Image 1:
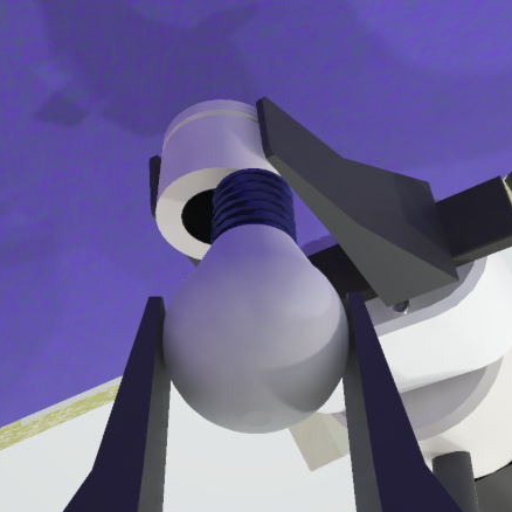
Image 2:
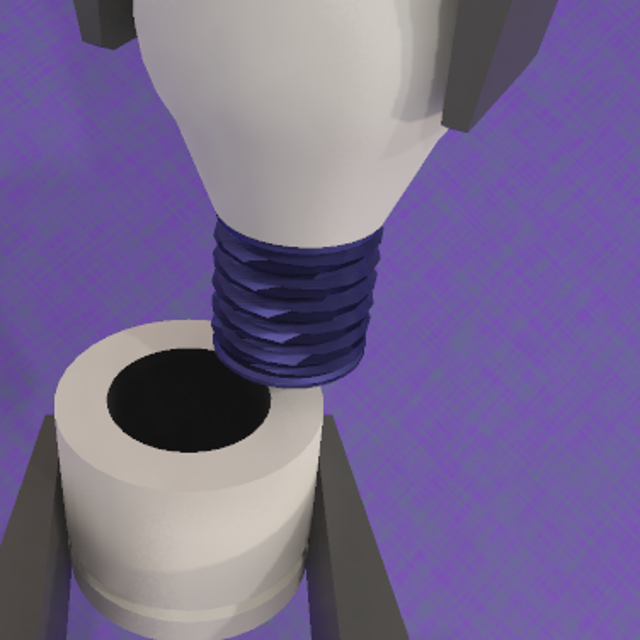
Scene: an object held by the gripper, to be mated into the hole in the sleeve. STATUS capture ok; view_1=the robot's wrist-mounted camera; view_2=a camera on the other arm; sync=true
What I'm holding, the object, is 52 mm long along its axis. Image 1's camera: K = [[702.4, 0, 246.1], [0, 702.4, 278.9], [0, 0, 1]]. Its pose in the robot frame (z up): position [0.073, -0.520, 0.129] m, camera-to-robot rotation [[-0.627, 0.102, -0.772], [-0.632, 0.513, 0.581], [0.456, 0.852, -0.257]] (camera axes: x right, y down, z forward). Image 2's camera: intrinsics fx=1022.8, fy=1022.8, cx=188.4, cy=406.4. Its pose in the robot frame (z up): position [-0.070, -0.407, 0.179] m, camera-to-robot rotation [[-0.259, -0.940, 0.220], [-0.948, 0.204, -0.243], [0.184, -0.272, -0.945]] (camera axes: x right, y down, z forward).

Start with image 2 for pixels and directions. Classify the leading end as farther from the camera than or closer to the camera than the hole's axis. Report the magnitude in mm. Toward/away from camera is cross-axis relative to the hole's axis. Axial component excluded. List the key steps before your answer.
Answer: Image 2: leading end at (287, 345), hole at (188, 397)
Image 1: leading end at (252, 197), hole at (221, 218)
Let g be the gap along the axis, d the offset away from image 2's camera, and s the offset to the right in image 2
s ≈ 10.4 mm
In image 2 it looks 5.6 mm out along the axis: 0.77 g + 0.63 d - 0.04 s = 5.6
In image 1 it looks -4.3 mm out along the axis: 0.69 g - 0.62 d - 0.37 s = -4.3
Solving: g = 3.8 mm, d = 4.9 mm
Answer: farther, 4.9 mm

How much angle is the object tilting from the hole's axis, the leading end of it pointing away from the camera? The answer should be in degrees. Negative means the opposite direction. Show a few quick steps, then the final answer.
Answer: Leading end at (287, 345)
30 mm back along its center line: (311, 73)
If it were straight, that would be at (308, 76)
The difference has a component of 3.0 px farther from the camera
At about 4.39 px/mm, that's 3.0 / 4.39 = 0.7 mm
Its rear end leans asin(0.7 / 30) = 1° that way, so its leading end points closer to the camera
Answer: -1

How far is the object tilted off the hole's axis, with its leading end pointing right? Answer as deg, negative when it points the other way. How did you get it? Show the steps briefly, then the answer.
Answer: Leading end at (287, 345)
30 mm back along its center line: (311, 73)
If it were straight, that would be at (308, 76)
The difference has a component of 3.3 px right
At about 11.18 px/mm, that's 3.3 / 11.18 = 0.3 mm
Its rear end leans asin(0.3 / 30) = 1° that way, so its leading end points left
Answer: -1
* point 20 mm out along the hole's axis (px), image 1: (220, 287)
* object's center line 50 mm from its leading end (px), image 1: (256, 405)
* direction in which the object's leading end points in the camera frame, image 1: [-0.01, -0.74, 0.68]
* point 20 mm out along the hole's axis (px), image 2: (188, 234)
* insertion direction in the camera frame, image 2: [0.00, 0.77, 0.64]
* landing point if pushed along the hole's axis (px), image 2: (285, 372)
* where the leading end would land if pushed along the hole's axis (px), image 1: (252, 186)
